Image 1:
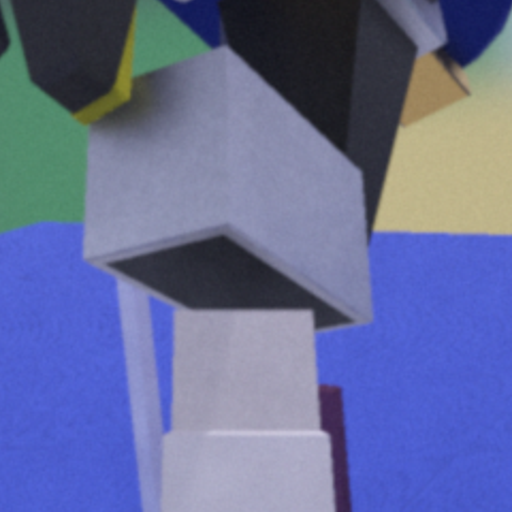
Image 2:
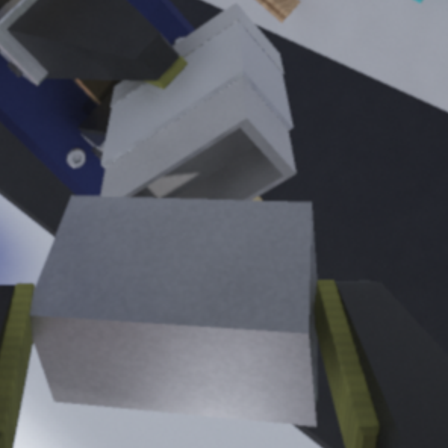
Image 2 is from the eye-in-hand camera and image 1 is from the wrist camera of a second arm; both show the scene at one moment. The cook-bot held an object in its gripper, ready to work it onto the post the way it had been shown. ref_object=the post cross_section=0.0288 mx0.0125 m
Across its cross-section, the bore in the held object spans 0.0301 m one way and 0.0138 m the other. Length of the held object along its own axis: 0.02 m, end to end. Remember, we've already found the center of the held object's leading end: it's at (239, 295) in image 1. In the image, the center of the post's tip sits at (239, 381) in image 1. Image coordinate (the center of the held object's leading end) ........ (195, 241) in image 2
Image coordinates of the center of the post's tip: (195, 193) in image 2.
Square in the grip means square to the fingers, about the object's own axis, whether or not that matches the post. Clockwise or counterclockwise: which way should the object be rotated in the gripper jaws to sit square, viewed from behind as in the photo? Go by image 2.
Clockwise
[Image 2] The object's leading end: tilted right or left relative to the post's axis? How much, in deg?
Right, 8.3°
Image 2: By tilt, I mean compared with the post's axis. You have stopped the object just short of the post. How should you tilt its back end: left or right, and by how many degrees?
Right, 8.3°
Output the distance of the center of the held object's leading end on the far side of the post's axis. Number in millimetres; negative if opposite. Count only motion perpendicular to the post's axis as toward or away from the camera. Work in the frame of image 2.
0
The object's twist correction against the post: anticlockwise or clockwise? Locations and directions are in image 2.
The twist correction is anticlockwise.
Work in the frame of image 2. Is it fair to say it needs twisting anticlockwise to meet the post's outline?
Yes
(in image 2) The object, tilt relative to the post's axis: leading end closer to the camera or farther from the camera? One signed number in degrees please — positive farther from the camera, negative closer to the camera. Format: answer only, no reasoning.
-6.0
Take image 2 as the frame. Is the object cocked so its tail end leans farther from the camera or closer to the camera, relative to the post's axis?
Farther
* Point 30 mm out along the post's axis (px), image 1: (235, 148)
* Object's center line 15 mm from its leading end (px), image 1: (236, 169)
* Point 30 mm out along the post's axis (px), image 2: (193, 364)
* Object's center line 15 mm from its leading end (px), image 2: (177, 336)
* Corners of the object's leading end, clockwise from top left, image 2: (72, 194), (311, 200), (317, 288), (94, 276)
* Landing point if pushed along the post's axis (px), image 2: (195, 194)
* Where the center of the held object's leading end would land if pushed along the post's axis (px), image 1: (241, 381)
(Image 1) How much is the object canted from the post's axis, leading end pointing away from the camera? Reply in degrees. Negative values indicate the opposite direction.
10.2
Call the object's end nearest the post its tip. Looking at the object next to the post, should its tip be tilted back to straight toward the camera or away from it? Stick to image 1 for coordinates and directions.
Its tip should be tilted back toward the camera.
